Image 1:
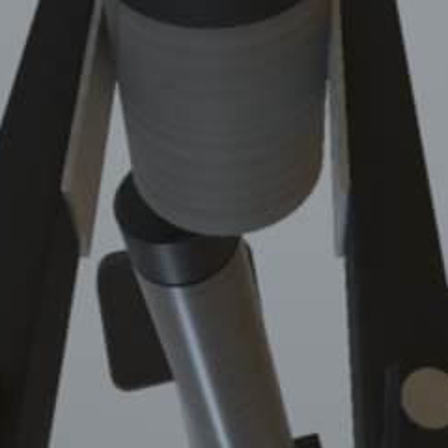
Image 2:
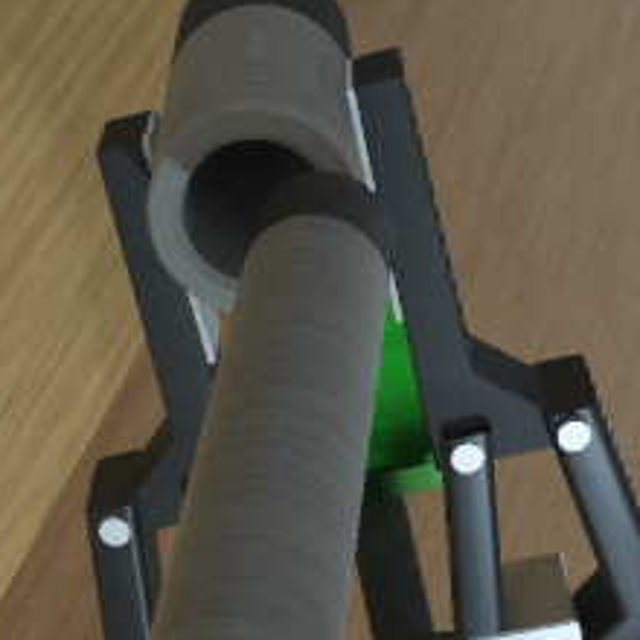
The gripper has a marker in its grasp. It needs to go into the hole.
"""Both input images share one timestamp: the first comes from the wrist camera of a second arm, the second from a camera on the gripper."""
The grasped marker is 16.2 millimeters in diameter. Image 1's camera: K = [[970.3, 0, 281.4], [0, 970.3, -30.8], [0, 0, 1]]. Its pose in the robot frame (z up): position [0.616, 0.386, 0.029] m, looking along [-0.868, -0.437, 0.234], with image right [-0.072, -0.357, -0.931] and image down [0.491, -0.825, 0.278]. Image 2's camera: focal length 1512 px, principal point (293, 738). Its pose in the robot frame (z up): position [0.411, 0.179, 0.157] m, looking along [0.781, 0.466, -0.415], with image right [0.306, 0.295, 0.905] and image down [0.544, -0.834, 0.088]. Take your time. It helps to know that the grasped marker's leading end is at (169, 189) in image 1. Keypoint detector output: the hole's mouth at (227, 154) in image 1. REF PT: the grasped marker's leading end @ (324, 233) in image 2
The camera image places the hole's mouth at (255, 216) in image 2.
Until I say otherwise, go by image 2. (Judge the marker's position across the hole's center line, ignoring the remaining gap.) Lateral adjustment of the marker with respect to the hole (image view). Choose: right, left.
Left
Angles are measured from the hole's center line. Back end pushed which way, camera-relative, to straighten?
Toward the camera.
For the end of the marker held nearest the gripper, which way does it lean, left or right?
left
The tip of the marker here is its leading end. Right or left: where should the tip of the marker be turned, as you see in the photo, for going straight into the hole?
left
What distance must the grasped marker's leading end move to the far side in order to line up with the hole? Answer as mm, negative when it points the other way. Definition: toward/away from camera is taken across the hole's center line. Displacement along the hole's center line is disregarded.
1
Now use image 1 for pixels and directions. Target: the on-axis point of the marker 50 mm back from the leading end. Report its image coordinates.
(228, 380)
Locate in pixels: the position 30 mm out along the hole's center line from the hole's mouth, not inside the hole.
(235, 275)
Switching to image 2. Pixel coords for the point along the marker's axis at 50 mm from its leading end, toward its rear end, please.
(272, 508)
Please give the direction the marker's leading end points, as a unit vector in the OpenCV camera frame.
[0.11, -0.73, 0.67]
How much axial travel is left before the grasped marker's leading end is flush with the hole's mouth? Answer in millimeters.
6 mm
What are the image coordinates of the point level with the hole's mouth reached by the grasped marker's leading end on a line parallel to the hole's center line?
(324, 211)
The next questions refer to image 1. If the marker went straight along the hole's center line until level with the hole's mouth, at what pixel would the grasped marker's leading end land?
(166, 162)
